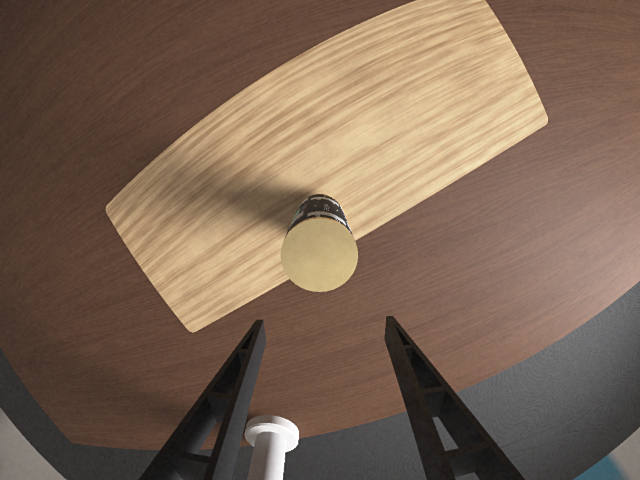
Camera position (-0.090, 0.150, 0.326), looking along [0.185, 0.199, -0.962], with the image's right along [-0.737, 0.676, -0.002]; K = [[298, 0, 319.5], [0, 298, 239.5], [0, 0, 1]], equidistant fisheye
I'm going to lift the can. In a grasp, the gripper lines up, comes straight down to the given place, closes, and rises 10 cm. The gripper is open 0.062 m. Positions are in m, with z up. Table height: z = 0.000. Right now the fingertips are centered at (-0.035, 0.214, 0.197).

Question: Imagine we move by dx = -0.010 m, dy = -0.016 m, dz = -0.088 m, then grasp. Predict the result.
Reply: It's held firmly, and lifts cleanly.
